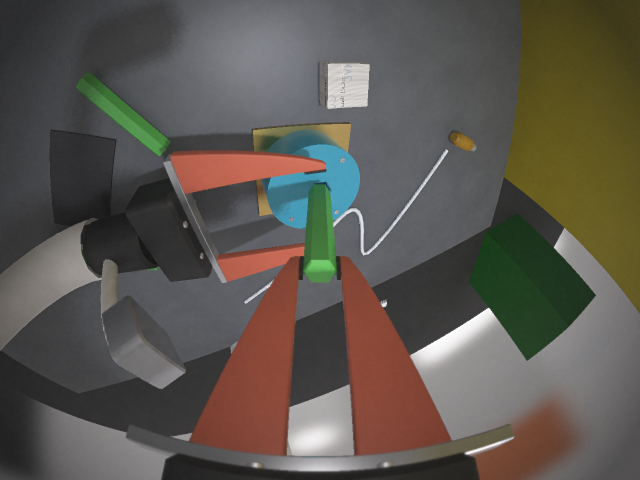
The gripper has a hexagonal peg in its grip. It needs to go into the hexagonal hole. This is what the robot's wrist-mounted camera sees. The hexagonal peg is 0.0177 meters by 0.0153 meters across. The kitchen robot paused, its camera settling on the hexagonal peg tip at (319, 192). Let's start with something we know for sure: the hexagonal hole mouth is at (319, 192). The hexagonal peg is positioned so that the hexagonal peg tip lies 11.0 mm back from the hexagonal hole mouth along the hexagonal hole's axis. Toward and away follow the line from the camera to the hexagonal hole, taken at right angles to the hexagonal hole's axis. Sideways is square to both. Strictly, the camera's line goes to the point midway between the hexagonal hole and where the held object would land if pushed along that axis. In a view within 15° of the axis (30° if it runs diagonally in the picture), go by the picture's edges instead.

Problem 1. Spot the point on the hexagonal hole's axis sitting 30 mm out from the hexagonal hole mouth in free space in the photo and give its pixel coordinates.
(332, 211)

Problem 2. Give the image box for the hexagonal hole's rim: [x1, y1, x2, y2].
[309, 182, 330, 201]

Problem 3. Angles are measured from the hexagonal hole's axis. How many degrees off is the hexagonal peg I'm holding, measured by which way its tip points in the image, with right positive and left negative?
13°

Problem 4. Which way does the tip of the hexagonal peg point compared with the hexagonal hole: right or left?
Right

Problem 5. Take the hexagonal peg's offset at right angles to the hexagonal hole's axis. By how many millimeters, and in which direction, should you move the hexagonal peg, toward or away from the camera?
8.1 mm away from the camera

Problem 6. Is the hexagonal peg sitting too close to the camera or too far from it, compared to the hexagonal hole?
Too close

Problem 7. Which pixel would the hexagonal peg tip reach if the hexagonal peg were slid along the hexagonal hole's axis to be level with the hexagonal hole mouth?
(315, 186)

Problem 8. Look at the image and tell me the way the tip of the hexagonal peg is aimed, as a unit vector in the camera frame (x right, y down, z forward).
[0.00, -0.58, 0.82]

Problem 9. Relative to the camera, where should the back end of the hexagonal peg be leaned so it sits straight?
Away from the camera

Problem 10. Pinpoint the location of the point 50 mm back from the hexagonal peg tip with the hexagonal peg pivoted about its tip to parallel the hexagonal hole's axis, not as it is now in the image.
(344, 230)
